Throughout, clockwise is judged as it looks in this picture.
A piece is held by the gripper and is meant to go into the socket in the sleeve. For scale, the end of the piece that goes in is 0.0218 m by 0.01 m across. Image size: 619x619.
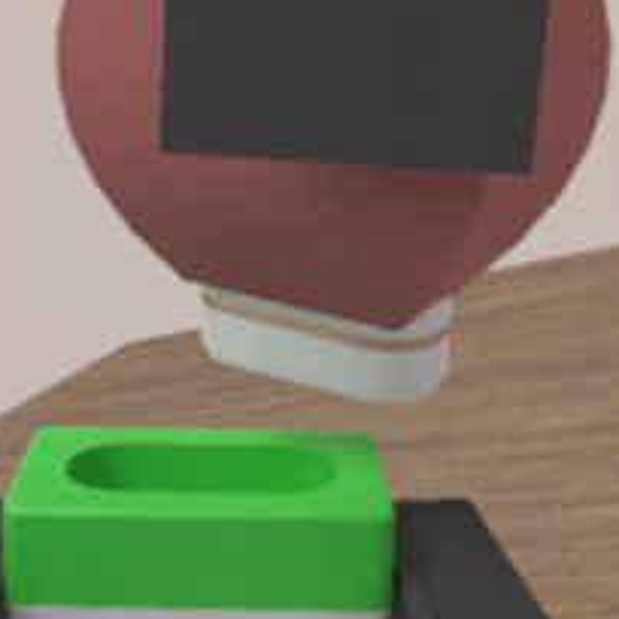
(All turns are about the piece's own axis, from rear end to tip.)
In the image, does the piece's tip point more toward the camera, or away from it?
away
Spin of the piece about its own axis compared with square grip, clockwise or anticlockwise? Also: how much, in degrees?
clockwise, 31°
